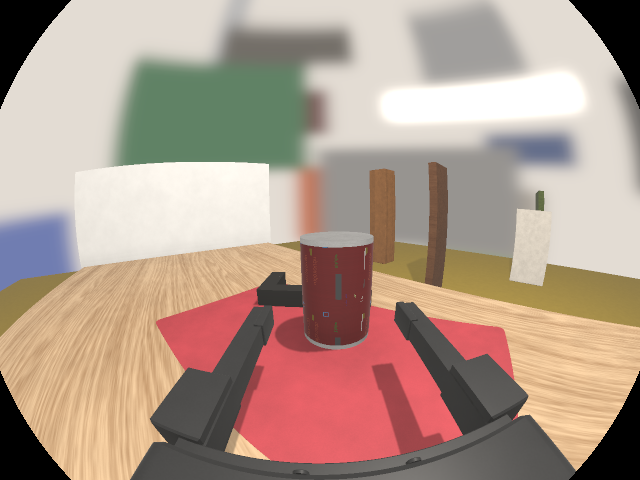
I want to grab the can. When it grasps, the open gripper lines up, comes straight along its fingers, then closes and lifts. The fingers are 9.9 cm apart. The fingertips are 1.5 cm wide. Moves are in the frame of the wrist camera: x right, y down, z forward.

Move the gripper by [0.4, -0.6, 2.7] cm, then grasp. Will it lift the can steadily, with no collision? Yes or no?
No

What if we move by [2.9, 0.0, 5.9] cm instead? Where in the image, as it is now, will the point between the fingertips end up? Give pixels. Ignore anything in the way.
[358, 295]

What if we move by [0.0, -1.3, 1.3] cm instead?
[334, 295]

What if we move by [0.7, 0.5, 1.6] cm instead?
[341, 314]

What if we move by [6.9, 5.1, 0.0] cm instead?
[408, 361]

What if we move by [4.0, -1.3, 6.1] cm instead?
[368, 283]

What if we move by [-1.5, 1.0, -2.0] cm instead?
[315, 337]

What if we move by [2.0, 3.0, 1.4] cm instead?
[355, 340]

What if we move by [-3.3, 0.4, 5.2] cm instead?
[300, 301]
